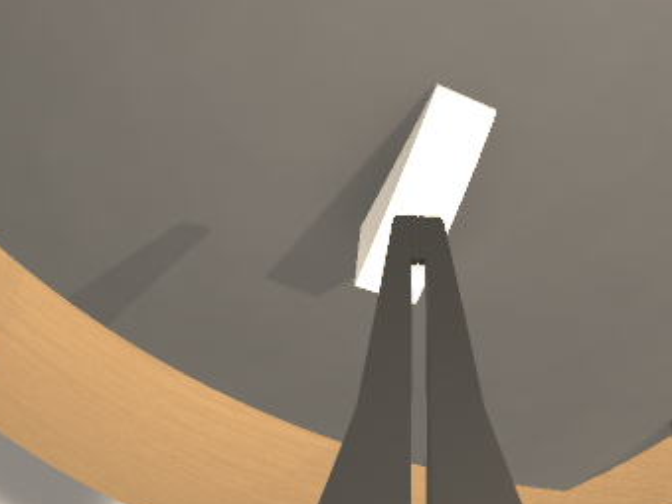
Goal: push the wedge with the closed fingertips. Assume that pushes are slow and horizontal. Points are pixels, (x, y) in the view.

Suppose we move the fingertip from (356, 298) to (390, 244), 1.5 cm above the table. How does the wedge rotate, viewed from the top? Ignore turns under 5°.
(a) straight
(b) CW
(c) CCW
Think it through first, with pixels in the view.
In the view, it goes mostly up.
The center of mass is at (413, 210).
The push's line passes through the center of mass.
Pushing up, through the center of mass, slides it with almost no turn.
Answer: a
